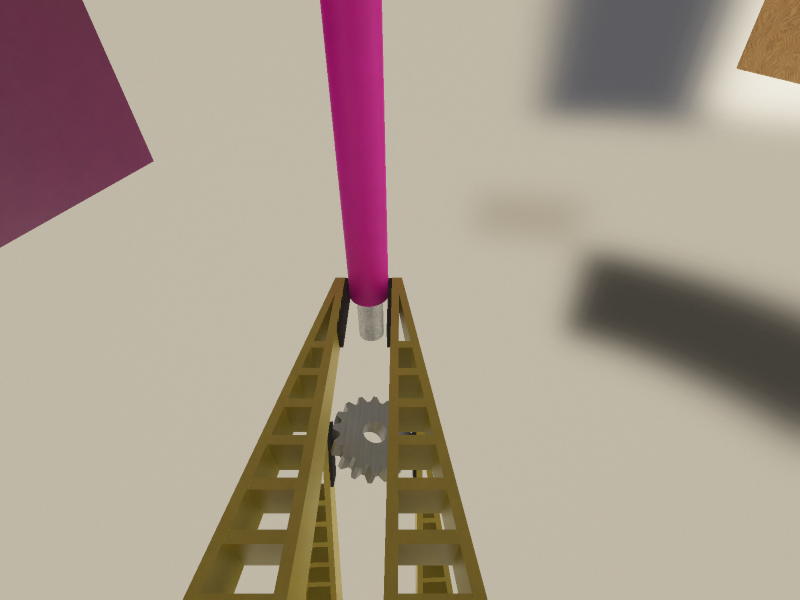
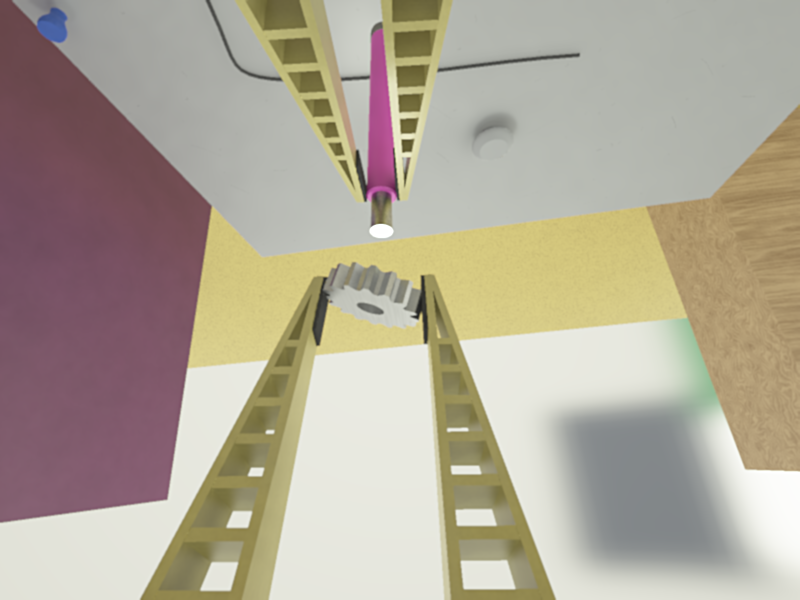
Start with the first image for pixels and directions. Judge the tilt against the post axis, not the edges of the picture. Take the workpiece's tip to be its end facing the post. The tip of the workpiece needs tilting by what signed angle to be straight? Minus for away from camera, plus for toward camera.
-2°
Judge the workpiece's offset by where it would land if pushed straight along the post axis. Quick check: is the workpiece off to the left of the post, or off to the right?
It's off to the left.
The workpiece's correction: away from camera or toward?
Away from the camera.
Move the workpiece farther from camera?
Yes
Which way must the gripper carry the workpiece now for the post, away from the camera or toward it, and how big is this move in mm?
Away from the camera, 18 mm.
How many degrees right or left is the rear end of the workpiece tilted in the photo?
16° left.
